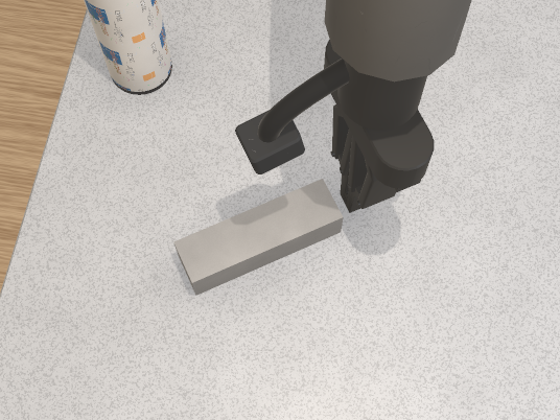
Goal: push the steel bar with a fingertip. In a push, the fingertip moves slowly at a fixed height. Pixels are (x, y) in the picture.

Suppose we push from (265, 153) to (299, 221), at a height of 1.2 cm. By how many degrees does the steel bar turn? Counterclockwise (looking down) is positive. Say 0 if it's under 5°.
-23

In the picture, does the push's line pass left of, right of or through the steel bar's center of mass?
Right of it

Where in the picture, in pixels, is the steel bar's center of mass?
(259, 237)

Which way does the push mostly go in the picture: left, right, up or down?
down
